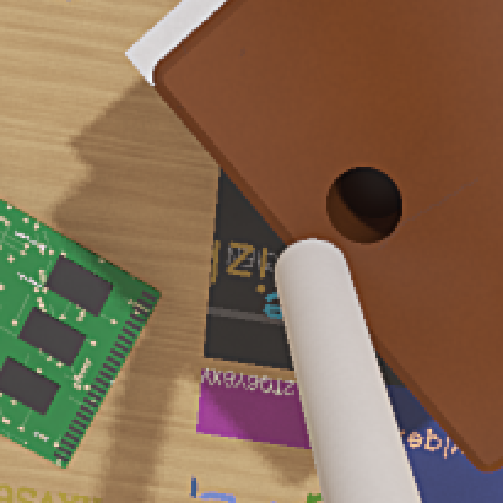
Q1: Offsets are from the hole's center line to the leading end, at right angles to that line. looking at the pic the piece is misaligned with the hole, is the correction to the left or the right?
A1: to the right
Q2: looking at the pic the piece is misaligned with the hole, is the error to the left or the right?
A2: to the left
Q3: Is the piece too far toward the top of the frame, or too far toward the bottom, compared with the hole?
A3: Too far toward the bottom
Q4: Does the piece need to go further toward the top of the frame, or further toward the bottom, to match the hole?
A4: Further toward the top
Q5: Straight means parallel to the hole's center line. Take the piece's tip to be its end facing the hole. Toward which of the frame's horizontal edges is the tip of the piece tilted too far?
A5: Toward the top edge
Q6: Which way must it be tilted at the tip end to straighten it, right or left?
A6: right
